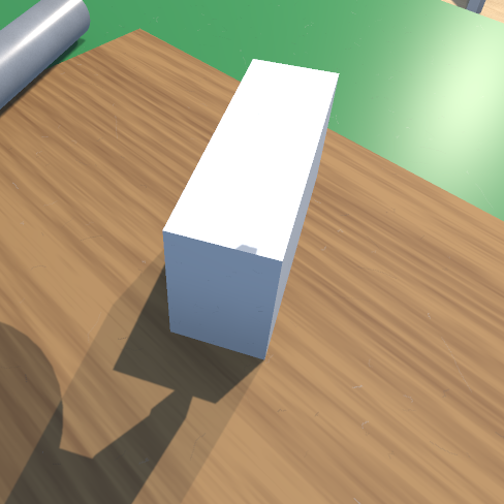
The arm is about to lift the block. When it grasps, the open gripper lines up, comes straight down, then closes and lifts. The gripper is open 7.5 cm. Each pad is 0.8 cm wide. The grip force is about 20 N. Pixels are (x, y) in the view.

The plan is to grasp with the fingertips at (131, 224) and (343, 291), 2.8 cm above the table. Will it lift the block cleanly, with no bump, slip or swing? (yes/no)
yes
